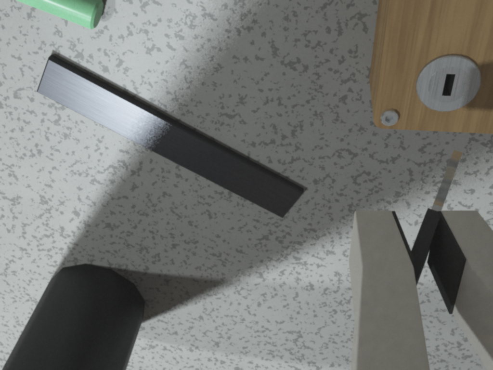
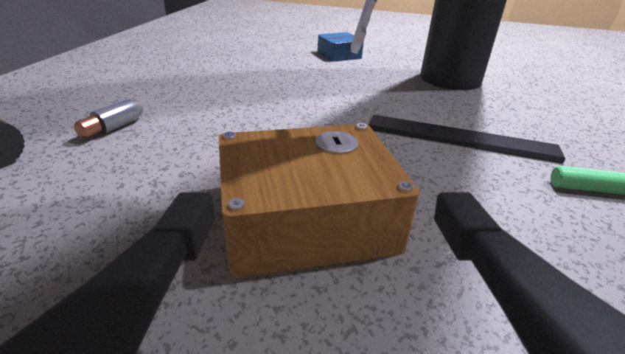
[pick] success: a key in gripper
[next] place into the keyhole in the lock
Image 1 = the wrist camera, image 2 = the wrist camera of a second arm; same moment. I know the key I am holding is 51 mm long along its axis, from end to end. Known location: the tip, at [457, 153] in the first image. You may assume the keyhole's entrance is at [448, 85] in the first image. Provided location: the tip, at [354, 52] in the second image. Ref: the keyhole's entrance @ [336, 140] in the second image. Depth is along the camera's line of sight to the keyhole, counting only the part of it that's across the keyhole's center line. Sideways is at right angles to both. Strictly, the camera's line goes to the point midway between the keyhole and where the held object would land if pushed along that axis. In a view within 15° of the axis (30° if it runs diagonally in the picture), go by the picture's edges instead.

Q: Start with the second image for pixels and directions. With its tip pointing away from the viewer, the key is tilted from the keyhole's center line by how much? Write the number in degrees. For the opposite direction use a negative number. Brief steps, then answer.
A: If it were straight, the key would be seen about 75° from end-on
It's seen about 97° from end-on
Its back end leans 97 - 75 = 22° away from the viewer, so its tip points toward the viewer
Final answer: -22
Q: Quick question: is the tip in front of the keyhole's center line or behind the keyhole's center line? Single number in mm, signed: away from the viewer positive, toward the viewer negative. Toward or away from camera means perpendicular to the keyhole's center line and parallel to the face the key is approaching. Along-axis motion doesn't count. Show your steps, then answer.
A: The second image: tip at [354, 52], keyhole at [336, 140]
The first image: tip at [457, 153], keyhole at [448, 85]
Let g be the gap along the axis, d the offset away from the second image's camera, and s the offset to the right in the second image
s ≈ 4.1 mm
In the second image it looks 39.5 mm out along the axis: 0.88 g + 0.47 d - 0.01 s = 39.5
In the first image it looks -3.9 mm across the axis (right is positive): -0.72 d - 0.7 s = -3.9
Solving: g = 44.2 mm, d = 1.4 mm
Final answer: +1.4
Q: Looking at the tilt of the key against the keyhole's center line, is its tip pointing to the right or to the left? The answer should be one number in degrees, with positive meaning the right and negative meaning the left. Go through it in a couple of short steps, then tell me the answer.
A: Tip at [354, 52]
20 mm back along its center line: [369, 6]
If it were straight, that would be at [359, 3]
The difference has a component of 11.5 px to the right
At about 2.37 px/mm, that's 11.5 / 2.37 = 4.9 mm
Its back end leans asin(4.9 / 20) = 14° that way, so its tip points to the left
Final answer: -14
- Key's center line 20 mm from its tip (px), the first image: [438, 205]
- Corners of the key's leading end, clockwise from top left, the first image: [454, 150], [462, 152], [460, 157], [452, 155]
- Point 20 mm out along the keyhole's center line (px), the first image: [458, 113]
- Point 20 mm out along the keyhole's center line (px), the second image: [340, 103]
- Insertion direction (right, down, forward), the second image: [-0.04, 0.83, 0.56]
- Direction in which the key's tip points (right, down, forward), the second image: [-0.32, 0.93, 0.20]
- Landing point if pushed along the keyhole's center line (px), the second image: [345, 140]
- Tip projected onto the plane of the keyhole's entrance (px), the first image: [435, 84]
